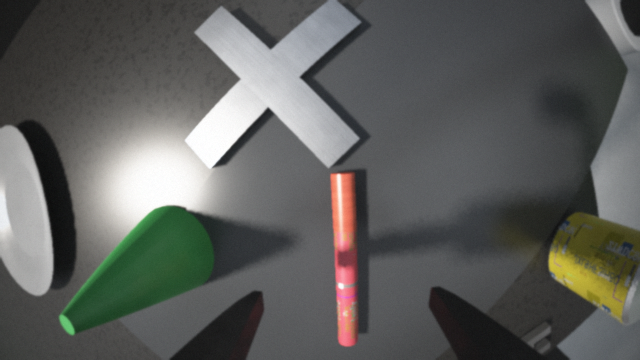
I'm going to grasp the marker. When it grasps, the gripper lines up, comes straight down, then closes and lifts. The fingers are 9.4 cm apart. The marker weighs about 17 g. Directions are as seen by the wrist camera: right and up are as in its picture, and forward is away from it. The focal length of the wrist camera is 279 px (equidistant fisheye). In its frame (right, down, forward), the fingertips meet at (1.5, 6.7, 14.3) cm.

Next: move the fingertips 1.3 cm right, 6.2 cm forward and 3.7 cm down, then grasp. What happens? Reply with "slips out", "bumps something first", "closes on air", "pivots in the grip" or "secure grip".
secure grip

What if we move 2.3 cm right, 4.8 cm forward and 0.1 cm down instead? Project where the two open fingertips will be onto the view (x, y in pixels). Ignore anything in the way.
(308, 275) and (434, 270)

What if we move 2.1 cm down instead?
(265, 331) and (425, 327)
